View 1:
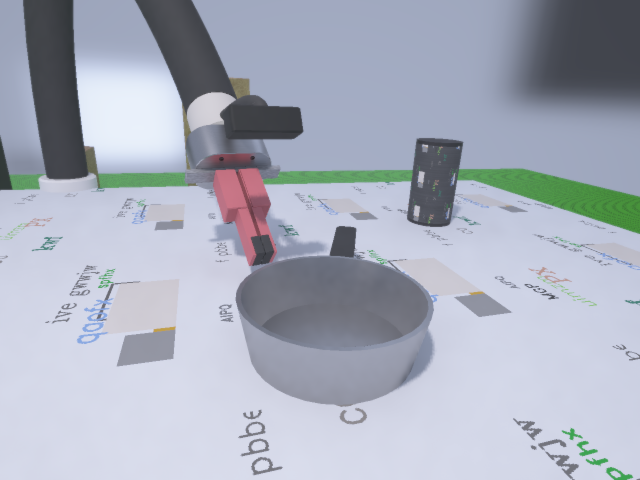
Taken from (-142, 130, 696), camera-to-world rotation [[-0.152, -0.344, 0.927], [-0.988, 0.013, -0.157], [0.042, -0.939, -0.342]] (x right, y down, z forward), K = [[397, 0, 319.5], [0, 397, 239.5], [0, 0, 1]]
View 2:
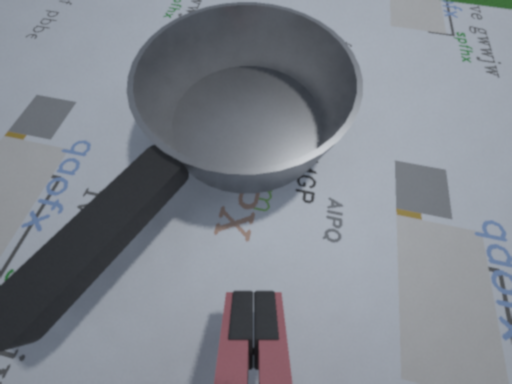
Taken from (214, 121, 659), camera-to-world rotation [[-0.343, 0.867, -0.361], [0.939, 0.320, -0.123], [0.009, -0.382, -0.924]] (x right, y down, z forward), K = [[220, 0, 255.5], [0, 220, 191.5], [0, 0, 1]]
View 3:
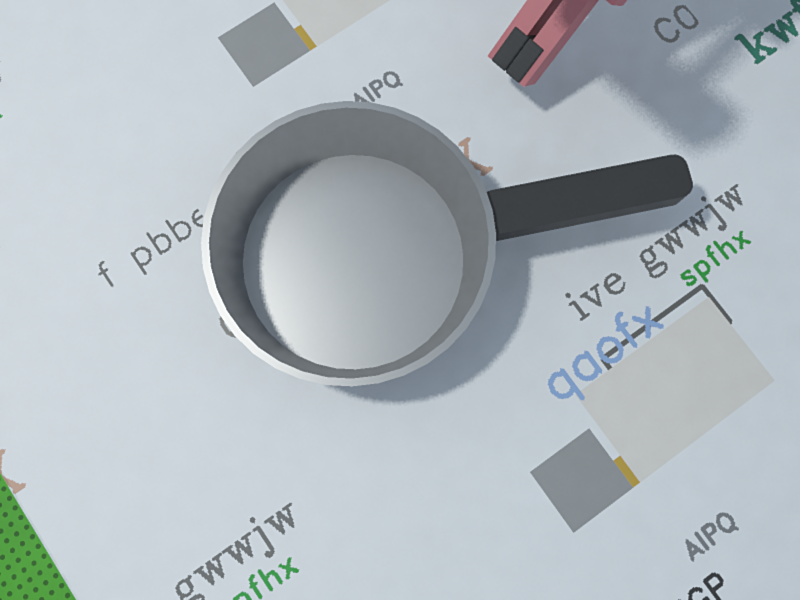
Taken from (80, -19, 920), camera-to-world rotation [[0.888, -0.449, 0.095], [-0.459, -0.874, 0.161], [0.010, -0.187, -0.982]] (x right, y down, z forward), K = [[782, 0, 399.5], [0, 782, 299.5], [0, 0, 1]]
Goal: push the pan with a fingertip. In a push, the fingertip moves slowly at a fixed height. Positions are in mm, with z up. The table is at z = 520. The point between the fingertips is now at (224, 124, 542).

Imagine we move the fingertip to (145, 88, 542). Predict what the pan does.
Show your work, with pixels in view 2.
The push goes from (253, 306) to (242, 149).
In view 2, it goes mostly up.
The center of mass is at (241, 113). Projected to the push's height, it's at (240, 106).
The push's line passes through the center of mass.
Pushing up, through the center of mass, slides it with almost no turn.
Answer: It slides along with almost no turn.
